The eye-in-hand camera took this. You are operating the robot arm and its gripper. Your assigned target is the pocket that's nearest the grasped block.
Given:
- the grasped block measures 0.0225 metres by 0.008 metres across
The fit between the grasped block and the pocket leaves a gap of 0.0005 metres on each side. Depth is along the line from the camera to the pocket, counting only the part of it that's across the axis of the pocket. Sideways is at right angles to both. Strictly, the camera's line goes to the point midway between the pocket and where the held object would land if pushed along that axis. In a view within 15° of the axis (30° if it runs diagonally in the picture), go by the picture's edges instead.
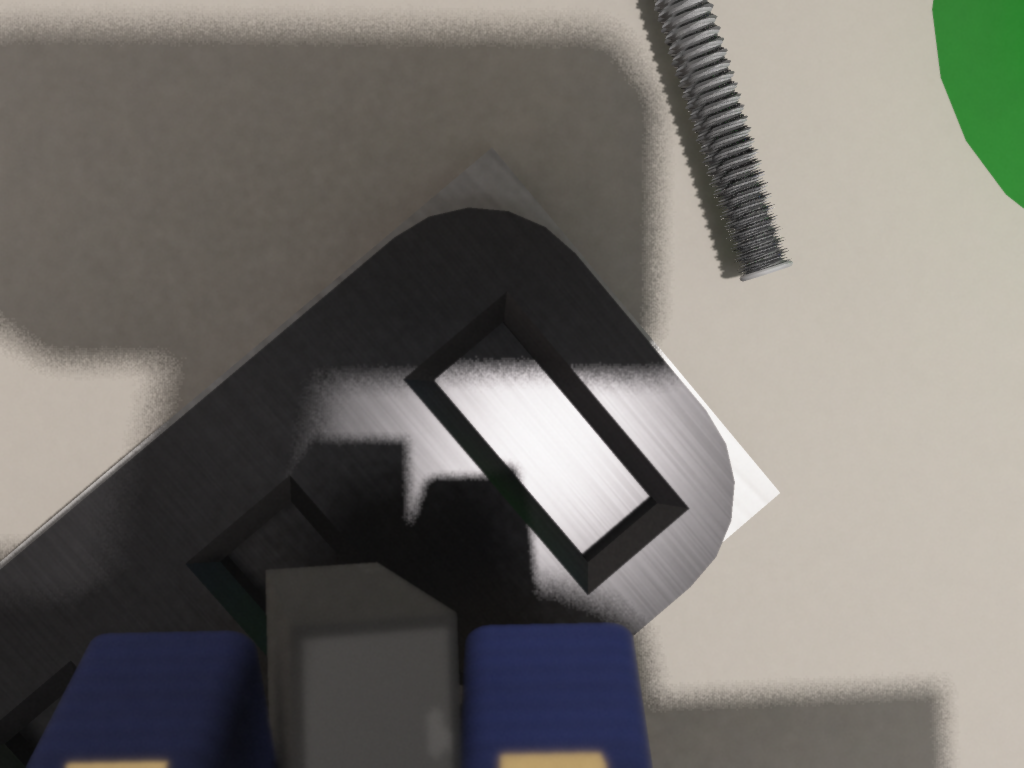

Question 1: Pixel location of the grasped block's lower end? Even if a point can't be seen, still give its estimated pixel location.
(325, 720)
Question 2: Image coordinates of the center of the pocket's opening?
(332, 627)
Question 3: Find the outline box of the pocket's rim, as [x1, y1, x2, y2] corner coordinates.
[215, 504, 447, 748]
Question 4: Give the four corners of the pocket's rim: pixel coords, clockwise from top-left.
(215, 565), (287, 504), (447, 688), (376, 748)
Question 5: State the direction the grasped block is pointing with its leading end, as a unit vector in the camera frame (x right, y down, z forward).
[-0.27, 0.07, 0.96]
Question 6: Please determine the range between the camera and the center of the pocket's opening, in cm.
10.6 cm
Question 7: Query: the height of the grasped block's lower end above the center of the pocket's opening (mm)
24.3
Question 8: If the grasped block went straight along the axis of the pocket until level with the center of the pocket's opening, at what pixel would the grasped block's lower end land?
(358, 631)
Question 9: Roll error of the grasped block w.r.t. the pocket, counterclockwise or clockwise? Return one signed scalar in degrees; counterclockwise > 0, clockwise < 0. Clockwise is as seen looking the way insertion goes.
-39
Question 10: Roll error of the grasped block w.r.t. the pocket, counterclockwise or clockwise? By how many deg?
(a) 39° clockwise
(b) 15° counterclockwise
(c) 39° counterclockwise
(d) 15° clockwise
a
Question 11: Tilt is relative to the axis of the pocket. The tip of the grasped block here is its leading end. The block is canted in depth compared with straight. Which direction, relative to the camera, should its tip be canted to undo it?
Toward the camera
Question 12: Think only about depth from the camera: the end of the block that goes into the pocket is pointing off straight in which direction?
Away from the camera
